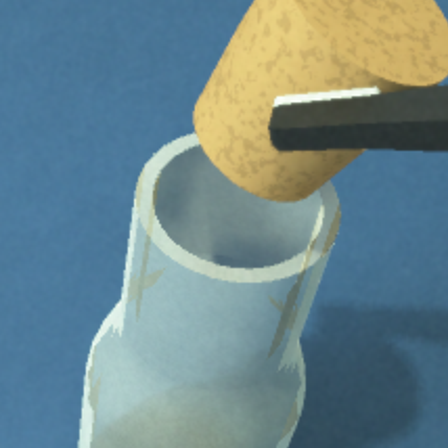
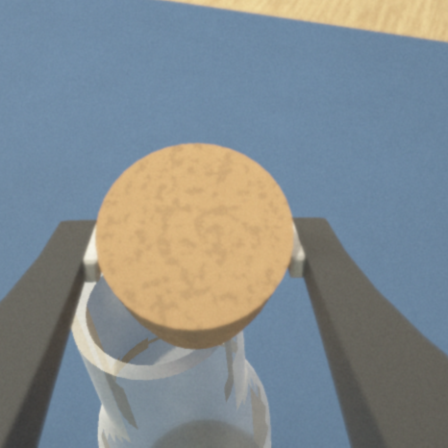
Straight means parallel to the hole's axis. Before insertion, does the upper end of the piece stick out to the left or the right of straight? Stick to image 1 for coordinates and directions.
right

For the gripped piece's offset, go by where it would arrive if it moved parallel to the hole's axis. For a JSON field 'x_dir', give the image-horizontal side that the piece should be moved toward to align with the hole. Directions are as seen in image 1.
left

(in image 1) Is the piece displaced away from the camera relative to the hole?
Yes

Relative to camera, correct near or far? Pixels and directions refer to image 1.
Near
